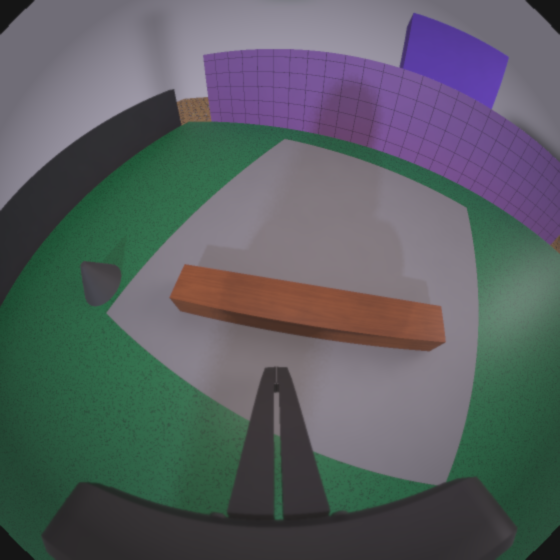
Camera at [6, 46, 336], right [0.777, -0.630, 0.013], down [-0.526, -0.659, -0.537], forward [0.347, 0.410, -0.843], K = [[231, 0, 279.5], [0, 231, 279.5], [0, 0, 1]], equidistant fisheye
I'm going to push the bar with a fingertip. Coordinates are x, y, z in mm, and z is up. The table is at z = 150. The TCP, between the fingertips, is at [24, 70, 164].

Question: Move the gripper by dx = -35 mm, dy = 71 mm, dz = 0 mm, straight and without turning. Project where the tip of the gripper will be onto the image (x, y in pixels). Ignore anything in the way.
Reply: [188, 326]

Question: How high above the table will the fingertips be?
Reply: 14 mm

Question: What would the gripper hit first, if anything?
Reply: Nothing
